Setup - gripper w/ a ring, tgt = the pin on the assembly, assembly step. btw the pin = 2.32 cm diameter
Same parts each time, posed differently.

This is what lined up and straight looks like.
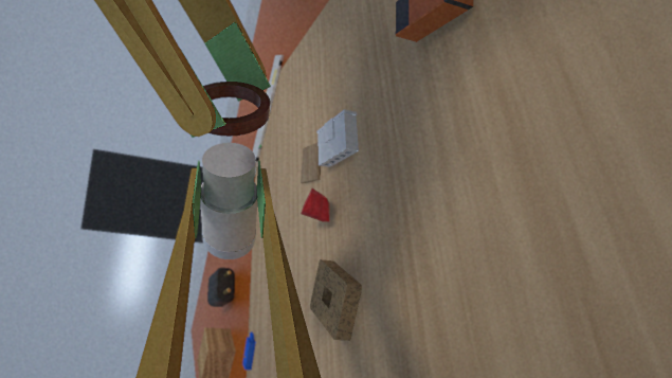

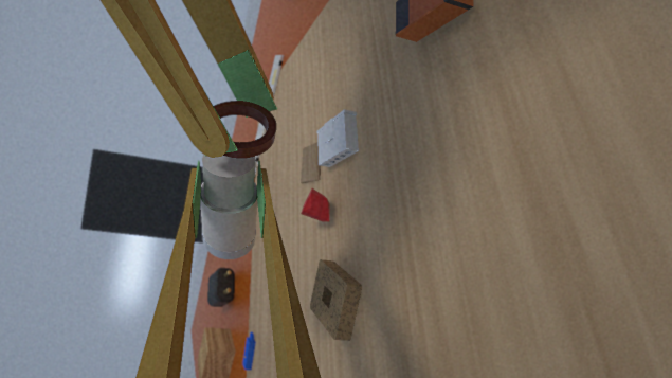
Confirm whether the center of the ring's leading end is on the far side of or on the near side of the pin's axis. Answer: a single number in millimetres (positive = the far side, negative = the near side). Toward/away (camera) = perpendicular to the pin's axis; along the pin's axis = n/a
+6.0
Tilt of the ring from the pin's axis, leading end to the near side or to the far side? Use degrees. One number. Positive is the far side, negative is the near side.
+5.3

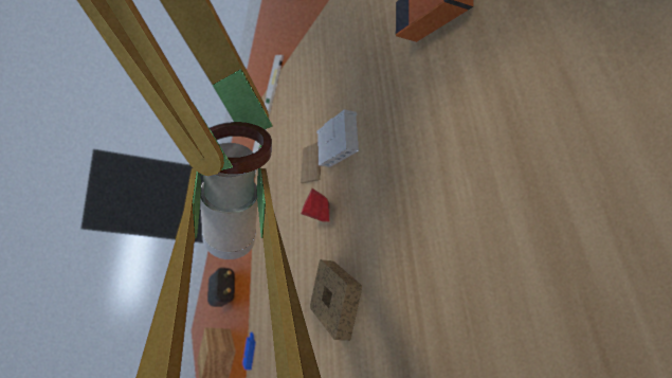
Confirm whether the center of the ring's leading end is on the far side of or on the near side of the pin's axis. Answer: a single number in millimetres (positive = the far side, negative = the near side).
+0.8
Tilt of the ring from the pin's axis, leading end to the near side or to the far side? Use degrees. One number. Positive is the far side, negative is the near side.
-3.9

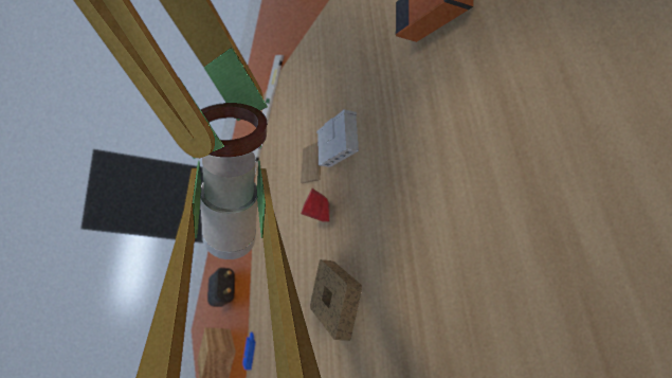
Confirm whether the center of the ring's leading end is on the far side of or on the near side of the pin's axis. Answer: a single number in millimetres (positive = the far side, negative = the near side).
-0.3
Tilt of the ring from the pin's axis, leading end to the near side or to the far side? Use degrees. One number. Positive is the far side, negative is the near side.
-1.5

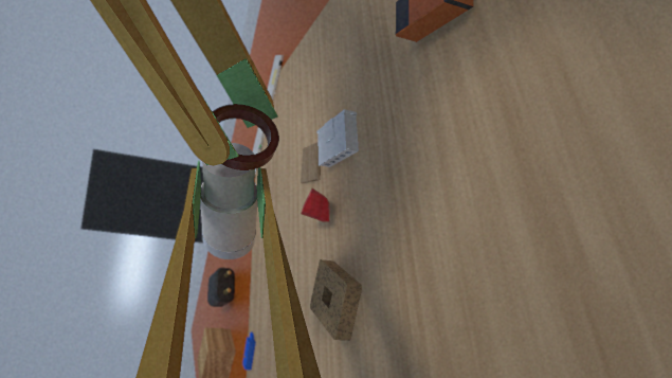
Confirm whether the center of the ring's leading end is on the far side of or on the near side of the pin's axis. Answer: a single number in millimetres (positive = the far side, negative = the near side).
+2.5
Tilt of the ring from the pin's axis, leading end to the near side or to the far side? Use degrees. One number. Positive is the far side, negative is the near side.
+13.3

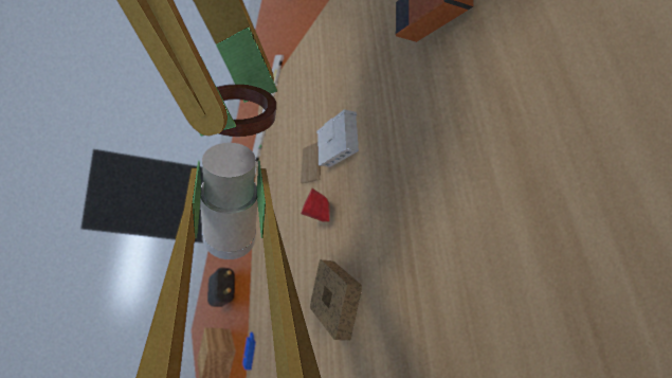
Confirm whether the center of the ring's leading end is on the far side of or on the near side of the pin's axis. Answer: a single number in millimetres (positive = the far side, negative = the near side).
+4.2
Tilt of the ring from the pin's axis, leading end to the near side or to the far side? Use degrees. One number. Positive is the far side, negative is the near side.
-0.2

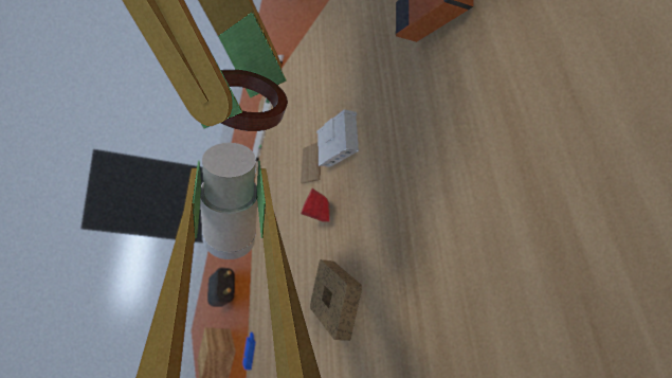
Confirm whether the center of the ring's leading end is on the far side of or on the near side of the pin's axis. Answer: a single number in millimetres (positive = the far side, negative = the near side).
-3.6
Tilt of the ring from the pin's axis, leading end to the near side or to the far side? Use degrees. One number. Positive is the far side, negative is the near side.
+3.3

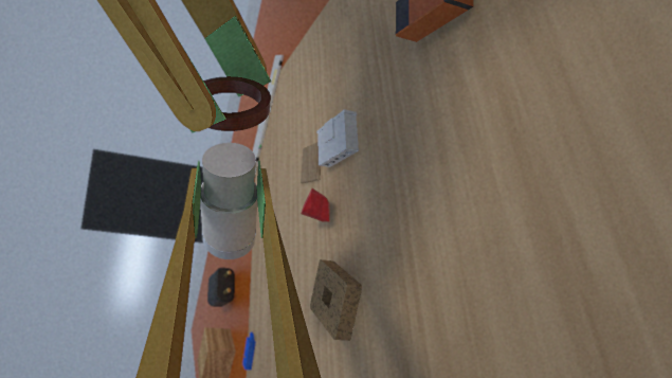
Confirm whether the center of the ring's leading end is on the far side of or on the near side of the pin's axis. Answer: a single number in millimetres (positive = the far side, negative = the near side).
0.0
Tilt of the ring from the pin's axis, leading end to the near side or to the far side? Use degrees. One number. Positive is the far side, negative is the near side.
+0.1
